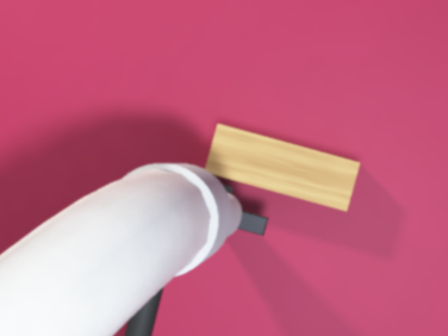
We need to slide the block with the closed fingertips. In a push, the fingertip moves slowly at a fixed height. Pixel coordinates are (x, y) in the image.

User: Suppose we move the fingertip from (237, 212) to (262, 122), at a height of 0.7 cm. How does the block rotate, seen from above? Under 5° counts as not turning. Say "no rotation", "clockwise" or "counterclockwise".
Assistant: clockwise
